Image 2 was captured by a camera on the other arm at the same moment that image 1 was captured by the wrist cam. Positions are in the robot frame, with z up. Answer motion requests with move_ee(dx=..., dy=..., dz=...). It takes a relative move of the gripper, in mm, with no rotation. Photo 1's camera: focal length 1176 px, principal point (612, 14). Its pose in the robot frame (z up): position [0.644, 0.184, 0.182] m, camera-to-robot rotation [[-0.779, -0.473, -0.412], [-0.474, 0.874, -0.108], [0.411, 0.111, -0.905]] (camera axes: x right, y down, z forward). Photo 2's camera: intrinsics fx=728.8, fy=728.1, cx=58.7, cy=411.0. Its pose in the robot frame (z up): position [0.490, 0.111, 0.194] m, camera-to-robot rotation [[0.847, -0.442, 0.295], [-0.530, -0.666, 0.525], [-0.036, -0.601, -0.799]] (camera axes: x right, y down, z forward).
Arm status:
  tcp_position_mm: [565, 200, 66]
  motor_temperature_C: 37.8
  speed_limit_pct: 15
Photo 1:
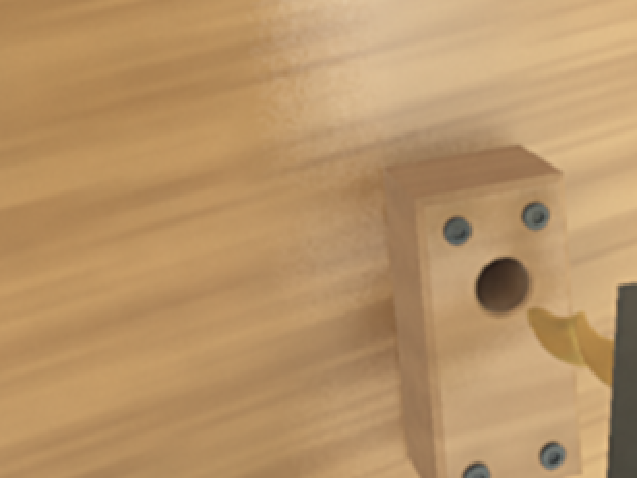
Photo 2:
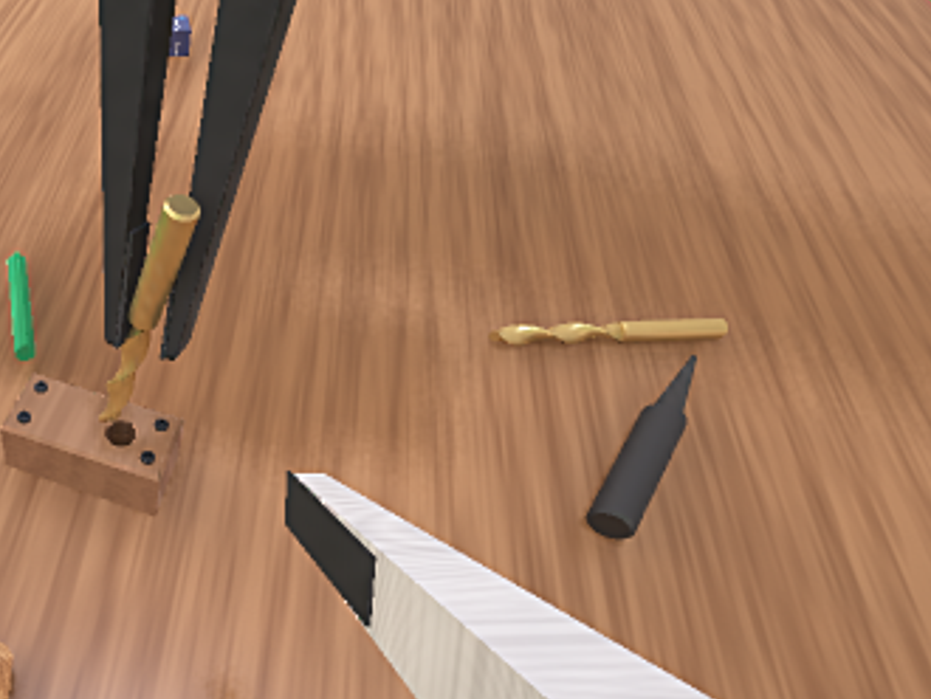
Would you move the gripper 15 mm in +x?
move_ee(dx=15, dy=0, dz=0)

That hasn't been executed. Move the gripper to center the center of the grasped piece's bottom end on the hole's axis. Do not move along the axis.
move_ee(dx=4, dy=-1, dz=0)

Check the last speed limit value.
15%
